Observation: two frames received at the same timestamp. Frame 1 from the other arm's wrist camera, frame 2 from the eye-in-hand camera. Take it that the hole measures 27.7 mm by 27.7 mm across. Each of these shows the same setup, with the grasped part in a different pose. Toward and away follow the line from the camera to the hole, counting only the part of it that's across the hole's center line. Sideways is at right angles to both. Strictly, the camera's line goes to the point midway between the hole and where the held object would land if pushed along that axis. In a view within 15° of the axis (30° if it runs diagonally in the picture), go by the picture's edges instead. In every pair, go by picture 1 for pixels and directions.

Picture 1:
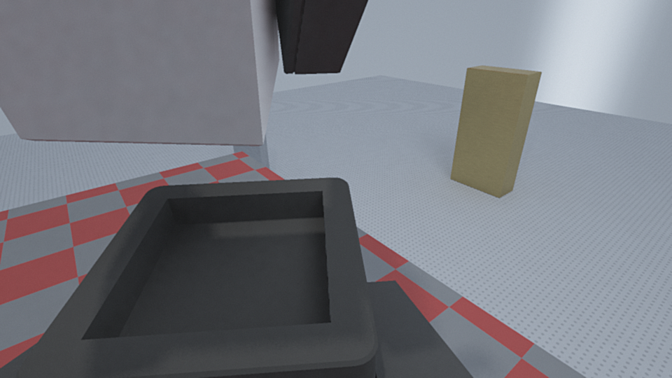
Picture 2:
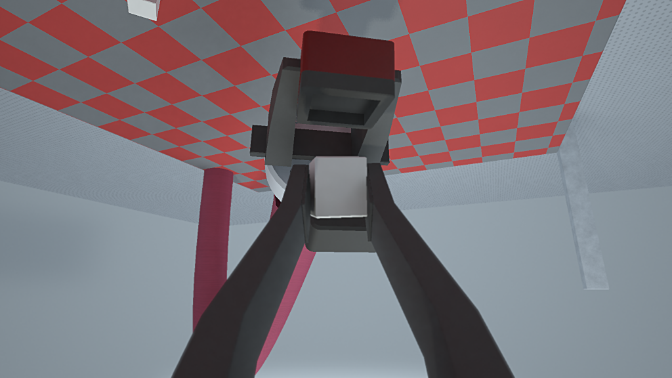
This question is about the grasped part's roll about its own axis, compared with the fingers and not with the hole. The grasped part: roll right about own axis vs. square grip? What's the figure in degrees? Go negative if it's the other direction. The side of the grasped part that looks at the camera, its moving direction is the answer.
-10

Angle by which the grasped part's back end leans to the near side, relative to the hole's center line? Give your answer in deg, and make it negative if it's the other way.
10

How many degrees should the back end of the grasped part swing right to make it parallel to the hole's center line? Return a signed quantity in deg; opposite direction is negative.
-1

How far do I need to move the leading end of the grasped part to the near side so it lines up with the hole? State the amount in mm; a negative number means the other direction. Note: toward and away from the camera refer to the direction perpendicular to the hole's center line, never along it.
1.4

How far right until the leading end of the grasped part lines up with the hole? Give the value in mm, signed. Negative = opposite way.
1.4

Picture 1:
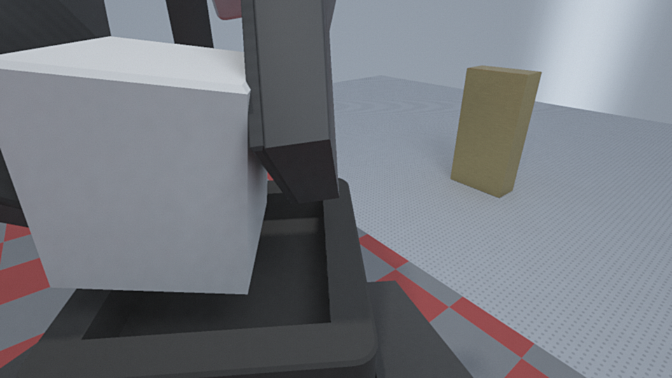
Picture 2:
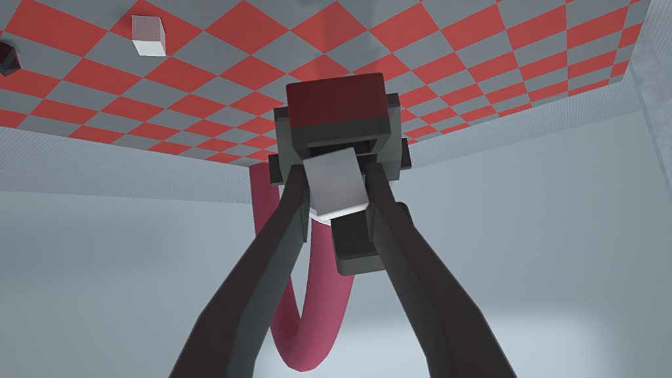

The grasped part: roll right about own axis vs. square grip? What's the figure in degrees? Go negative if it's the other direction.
1

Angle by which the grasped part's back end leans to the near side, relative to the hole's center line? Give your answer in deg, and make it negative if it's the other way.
-1

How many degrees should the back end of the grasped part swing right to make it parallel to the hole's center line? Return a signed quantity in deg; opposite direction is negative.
-9

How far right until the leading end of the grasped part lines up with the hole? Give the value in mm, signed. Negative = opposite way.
5.9

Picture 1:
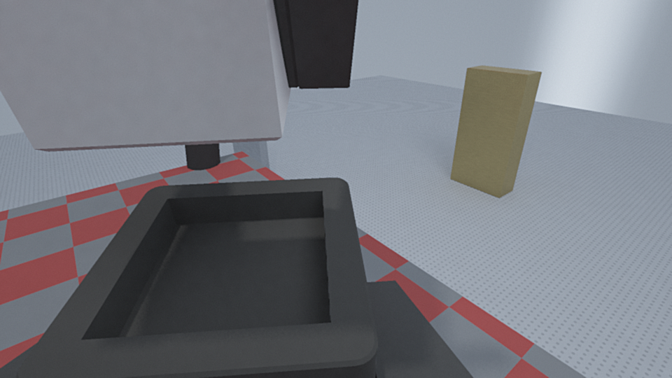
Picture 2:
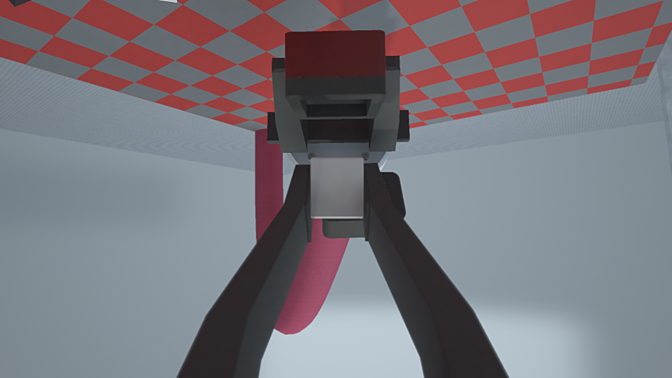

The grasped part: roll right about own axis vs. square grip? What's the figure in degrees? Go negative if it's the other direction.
0

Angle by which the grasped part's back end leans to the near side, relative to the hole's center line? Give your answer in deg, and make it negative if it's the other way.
0

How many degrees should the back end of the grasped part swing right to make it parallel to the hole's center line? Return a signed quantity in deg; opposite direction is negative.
1

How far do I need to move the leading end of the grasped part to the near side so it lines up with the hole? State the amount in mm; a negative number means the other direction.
-0.7

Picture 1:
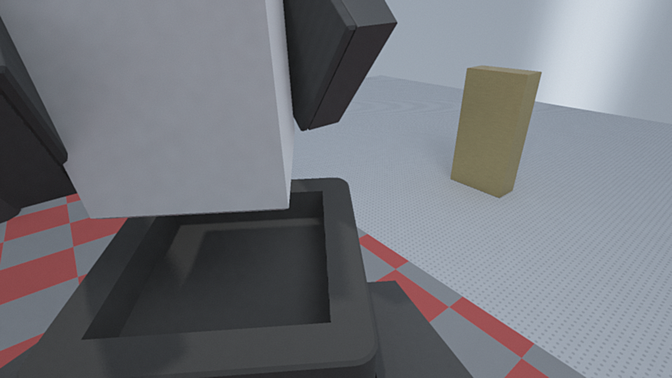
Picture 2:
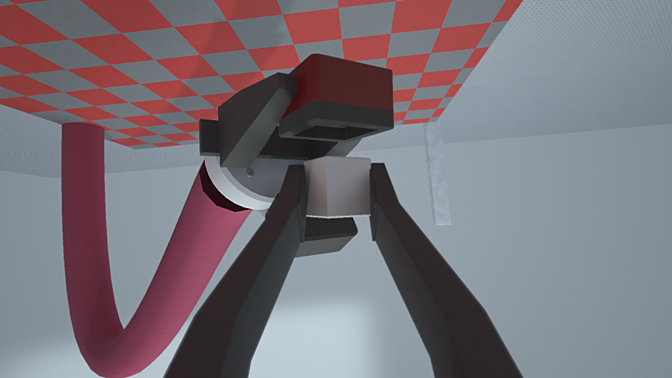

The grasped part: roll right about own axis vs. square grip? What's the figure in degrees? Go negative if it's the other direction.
-30

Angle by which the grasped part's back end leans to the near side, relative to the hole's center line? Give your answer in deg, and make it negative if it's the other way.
0

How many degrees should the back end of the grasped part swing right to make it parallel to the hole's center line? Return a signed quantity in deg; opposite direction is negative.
0

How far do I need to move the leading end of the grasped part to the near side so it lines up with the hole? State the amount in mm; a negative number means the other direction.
2.2

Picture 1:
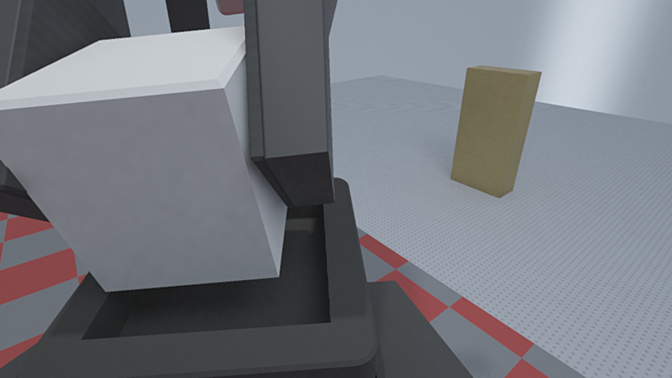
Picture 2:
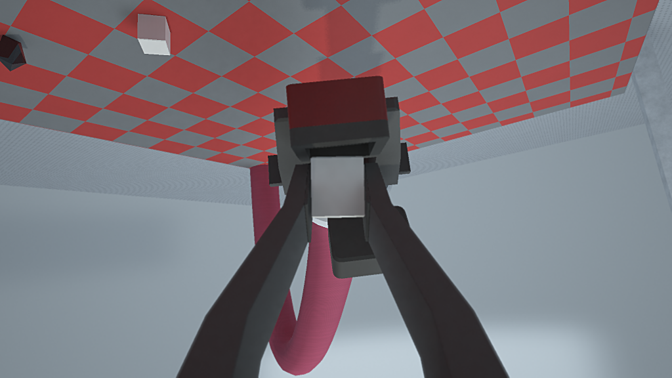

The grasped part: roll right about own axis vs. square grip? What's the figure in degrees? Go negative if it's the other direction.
-2

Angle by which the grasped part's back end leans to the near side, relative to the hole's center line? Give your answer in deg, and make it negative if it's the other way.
2

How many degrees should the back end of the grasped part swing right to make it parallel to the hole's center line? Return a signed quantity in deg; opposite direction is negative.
5

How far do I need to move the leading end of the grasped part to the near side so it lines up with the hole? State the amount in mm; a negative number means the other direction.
1.5

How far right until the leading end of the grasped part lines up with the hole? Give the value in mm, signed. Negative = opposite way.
1.5
